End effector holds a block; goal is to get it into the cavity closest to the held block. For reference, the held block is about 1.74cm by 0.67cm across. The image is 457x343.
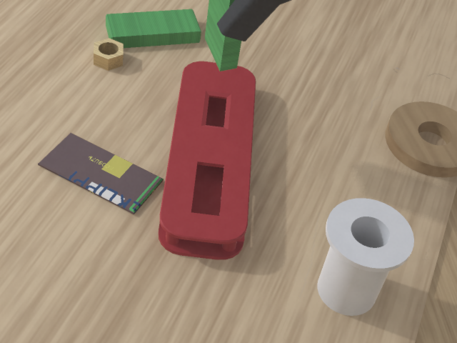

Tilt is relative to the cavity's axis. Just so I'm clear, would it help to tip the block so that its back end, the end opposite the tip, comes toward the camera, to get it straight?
No
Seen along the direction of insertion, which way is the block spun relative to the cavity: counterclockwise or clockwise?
It's spun counterclockwise.
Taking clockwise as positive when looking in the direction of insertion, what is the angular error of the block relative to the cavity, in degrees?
-24°
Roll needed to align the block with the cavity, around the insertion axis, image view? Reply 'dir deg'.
cw 24
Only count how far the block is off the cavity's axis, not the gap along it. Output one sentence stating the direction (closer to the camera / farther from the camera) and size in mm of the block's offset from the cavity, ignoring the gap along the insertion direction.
The block is 4.7 mm closer to the camera.
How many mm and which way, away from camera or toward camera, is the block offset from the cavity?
4.7 mm toward the camera.
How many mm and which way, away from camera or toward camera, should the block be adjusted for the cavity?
4.7 mm away from the camera.
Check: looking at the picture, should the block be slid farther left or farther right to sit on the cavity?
Farther right
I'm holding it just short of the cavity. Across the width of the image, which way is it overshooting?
To the left.
